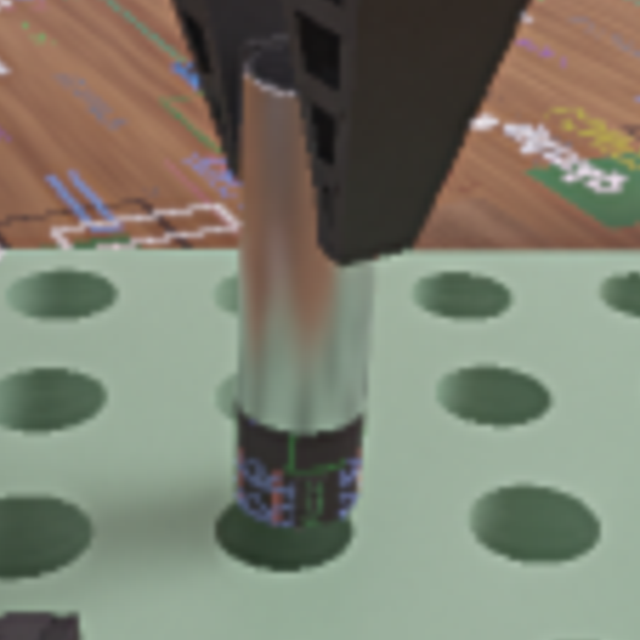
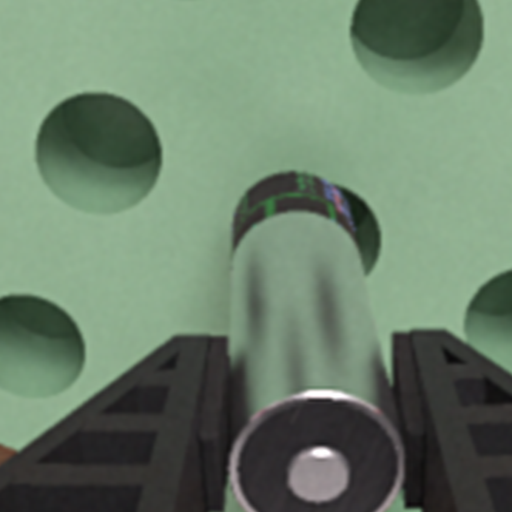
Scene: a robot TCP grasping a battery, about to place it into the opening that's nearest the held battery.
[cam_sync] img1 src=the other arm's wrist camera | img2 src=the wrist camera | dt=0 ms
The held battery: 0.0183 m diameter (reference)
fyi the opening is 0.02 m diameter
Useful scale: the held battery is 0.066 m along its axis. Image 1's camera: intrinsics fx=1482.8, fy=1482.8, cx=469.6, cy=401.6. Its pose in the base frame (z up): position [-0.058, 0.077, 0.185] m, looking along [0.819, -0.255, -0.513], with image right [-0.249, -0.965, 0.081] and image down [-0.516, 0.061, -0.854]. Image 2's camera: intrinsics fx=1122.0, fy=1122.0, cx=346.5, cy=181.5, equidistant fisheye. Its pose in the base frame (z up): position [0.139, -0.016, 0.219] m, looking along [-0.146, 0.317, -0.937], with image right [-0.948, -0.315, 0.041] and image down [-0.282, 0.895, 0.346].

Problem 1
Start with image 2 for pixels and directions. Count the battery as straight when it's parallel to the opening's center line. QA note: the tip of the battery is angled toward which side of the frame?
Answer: Left
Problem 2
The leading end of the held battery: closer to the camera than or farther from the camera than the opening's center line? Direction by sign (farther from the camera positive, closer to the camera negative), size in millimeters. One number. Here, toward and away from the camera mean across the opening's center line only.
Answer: -4
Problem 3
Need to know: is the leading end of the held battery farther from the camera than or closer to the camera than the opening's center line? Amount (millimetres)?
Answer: 4 mm closer
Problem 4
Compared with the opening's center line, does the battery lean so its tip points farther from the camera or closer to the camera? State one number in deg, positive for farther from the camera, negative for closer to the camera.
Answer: 0
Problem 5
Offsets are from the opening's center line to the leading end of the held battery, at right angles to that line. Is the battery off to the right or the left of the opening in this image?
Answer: The left
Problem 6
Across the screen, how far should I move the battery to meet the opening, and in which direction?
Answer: 4 mm to the right
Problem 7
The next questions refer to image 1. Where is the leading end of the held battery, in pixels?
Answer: [296, 491]
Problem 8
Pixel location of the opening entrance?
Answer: [284, 529]
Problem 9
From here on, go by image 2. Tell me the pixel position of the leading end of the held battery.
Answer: [291, 226]
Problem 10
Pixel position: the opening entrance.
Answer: [317, 241]
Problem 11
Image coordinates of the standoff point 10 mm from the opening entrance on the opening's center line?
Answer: [319, 268]
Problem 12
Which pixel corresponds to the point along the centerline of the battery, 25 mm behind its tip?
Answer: [299, 298]
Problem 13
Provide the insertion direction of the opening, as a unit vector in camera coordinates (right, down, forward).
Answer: [-0.04, -0.35, 0.94]
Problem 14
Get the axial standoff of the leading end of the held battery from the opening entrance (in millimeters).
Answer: 3
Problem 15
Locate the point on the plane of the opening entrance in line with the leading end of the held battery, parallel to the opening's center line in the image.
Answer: [291, 219]
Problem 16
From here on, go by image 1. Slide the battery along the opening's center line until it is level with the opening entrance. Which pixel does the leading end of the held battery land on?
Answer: [296, 507]
